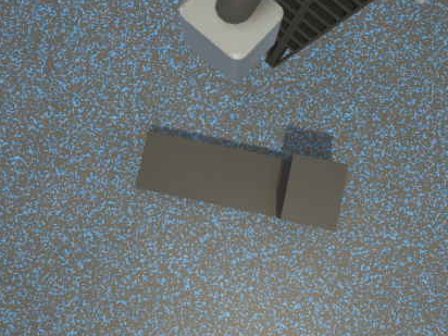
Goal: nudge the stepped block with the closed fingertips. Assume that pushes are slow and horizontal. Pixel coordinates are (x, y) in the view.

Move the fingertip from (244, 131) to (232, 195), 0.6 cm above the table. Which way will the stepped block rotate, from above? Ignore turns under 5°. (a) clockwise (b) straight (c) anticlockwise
c
